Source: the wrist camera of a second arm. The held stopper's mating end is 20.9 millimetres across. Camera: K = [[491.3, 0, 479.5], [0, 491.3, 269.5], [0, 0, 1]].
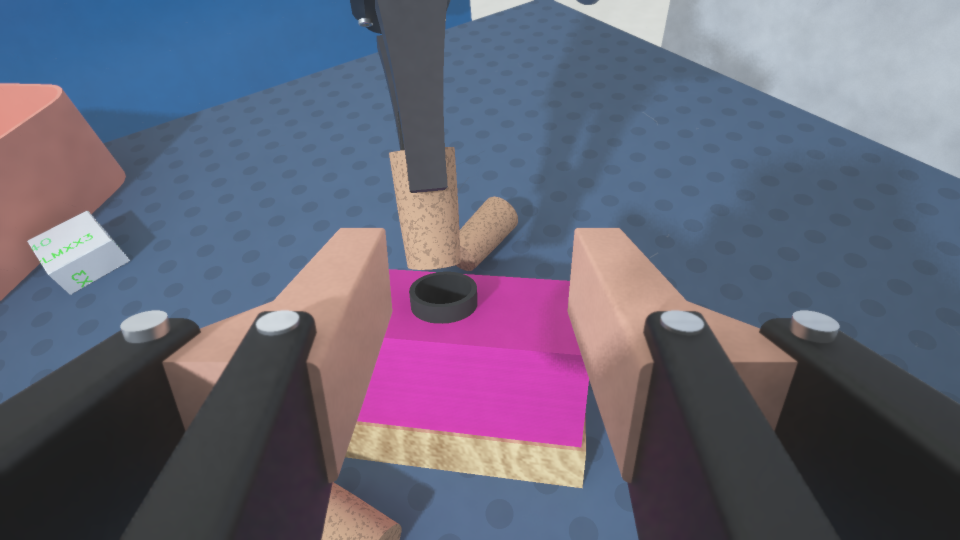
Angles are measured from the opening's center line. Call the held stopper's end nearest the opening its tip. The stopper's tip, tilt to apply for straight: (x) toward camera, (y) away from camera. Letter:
y

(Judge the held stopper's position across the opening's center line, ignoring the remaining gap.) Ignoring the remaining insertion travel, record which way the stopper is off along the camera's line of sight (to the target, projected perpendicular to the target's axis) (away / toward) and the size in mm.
Toward, 3.9 mm

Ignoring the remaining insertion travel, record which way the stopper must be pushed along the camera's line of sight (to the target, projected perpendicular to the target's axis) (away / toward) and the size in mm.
Away, 3.9 mm

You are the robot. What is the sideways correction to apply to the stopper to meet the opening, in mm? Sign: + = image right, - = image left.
+2.5 mm

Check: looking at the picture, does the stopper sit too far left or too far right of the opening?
Too far left

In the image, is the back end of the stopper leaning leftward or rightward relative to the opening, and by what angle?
Leftward, 2°

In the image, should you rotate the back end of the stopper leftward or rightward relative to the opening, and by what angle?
Rightward, 2°
